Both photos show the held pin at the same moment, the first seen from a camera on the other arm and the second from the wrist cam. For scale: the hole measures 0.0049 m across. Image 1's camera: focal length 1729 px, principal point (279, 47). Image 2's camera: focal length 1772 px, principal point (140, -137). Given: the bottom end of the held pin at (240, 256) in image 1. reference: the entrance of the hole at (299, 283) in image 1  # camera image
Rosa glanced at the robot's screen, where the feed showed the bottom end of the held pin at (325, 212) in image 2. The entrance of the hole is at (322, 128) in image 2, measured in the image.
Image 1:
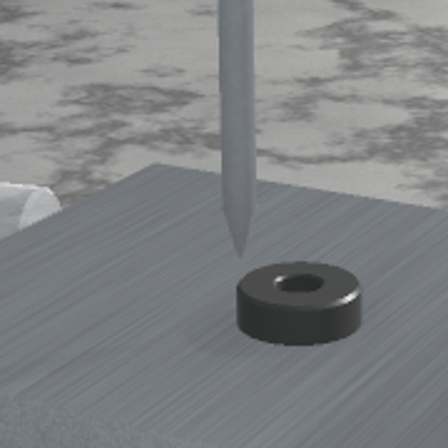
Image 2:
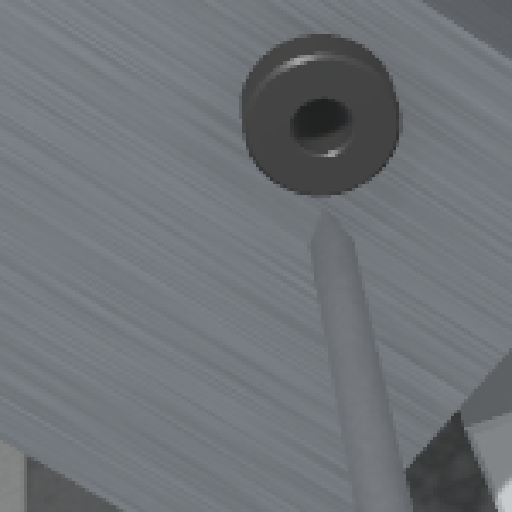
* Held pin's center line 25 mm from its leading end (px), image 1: (235, 17)
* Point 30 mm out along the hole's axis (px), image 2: (367, 338)
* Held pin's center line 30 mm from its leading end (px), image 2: (371, 446)
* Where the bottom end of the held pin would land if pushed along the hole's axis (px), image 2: (321, 193)
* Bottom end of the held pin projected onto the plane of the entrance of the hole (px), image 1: (241, 286)

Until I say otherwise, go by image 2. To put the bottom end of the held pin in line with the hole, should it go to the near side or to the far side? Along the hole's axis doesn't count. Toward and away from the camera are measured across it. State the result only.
Near side

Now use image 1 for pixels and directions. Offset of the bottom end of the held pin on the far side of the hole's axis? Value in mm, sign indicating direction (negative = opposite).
-1
